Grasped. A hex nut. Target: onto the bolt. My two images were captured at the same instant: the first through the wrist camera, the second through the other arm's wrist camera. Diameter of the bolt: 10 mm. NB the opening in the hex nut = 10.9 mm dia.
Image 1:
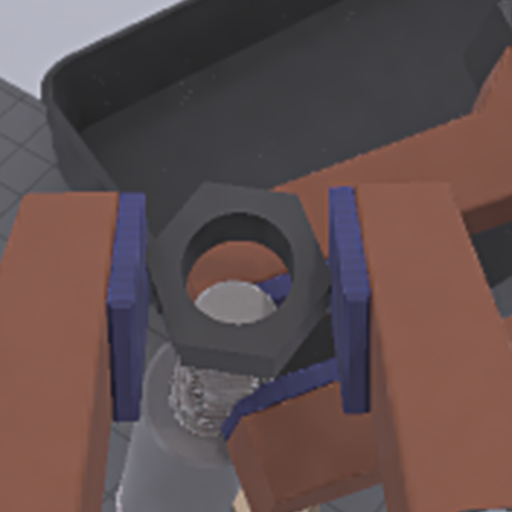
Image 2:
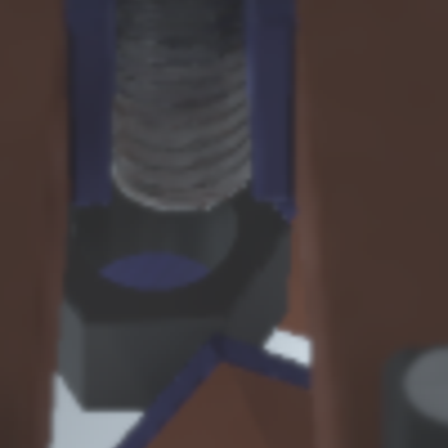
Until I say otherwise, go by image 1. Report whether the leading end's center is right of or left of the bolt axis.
Left

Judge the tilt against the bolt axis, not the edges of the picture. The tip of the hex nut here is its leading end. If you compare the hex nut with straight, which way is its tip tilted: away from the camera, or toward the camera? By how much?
Away from the camera, 3 degrees

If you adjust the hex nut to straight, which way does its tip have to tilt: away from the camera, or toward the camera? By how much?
Toward the camera, 3 degrees

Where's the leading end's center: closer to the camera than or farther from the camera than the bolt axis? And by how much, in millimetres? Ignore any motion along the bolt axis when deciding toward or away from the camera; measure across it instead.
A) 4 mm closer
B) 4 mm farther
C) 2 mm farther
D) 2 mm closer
C
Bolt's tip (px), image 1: (235, 326)
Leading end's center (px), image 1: (239, 293)
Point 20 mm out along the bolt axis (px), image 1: (258, 260)
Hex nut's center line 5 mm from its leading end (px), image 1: (238, 278)
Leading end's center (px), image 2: (155, 225)
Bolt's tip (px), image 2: (182, 165)
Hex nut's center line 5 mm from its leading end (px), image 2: (154, 278)
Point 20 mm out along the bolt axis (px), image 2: (185, 396)
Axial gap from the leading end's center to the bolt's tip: 4 mm
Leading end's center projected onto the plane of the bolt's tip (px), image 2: (154, 172)
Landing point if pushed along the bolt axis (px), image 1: (234, 306)
